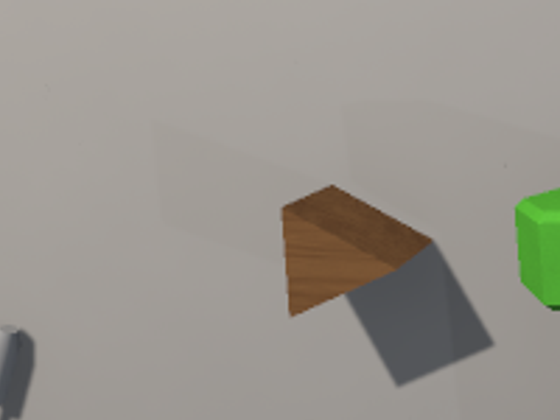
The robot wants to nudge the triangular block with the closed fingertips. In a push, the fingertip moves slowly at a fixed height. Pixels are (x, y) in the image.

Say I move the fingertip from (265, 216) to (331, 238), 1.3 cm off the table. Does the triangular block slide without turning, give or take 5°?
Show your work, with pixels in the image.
In the image, it goes mostly right.
The center of mass is at (346, 250). Projected to the push's height, it's at (353, 245).
The push's line passes through the center of mass.
Pushing right, through the center of mass, slides it with almost no turn.
Answer: Yes.
